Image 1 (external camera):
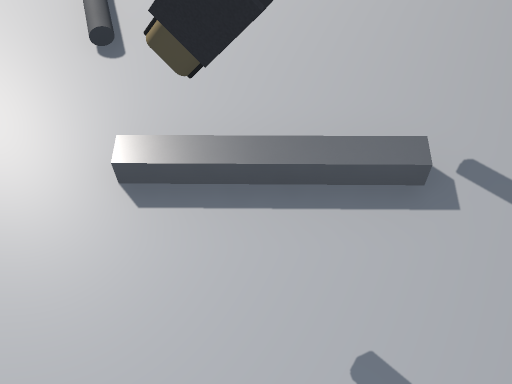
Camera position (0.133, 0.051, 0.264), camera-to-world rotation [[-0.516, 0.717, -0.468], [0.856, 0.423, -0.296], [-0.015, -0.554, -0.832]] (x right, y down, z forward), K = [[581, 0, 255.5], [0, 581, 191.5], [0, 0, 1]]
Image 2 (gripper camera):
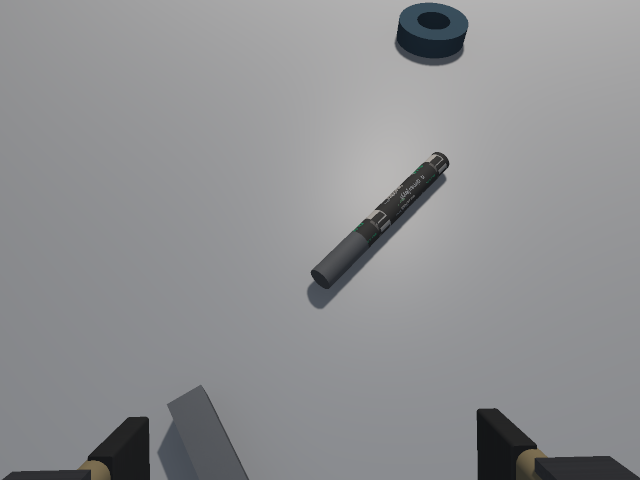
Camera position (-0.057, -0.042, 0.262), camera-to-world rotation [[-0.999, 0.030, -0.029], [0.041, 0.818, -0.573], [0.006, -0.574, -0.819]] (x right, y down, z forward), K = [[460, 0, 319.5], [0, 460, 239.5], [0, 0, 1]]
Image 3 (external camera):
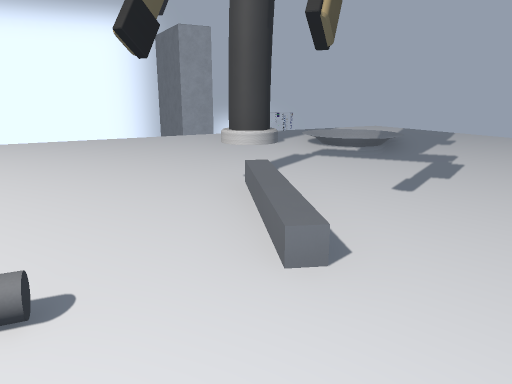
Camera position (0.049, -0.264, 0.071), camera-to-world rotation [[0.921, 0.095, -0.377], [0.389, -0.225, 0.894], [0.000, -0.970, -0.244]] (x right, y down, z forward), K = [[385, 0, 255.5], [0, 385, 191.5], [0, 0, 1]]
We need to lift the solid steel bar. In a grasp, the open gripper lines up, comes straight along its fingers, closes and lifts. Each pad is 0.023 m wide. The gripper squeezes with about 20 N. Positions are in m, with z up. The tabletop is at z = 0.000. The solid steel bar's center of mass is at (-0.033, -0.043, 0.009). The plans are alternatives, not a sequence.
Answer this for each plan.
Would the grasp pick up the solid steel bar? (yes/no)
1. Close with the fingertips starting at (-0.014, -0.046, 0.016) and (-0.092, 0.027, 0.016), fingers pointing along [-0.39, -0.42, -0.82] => no
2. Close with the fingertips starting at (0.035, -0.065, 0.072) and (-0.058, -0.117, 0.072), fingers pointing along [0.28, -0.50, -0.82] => no
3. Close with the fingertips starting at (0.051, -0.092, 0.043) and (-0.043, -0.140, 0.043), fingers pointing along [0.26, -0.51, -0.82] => no
